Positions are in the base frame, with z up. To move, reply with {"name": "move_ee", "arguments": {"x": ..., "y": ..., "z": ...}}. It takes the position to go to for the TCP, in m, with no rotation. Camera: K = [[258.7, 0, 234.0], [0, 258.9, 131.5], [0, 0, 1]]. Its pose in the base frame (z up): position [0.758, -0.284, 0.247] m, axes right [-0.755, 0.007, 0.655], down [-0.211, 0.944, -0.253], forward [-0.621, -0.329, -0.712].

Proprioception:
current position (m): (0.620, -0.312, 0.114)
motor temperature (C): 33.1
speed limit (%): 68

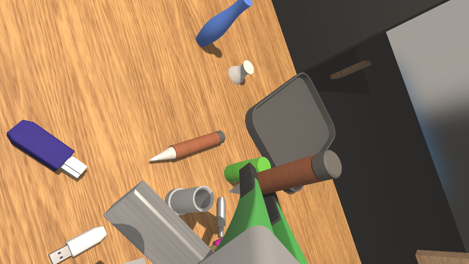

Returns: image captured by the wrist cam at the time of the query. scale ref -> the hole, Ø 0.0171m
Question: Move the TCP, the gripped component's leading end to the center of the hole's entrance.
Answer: {"name": "move_ee", "arguments": {"x": 0.623, "y": -0.309, "z": 0.081}}
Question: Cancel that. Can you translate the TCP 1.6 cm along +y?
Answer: {"name": "move_ee", "arguments": {"x": 0.620, "y": -0.296, "z": 0.114}}
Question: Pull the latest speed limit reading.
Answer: 68%
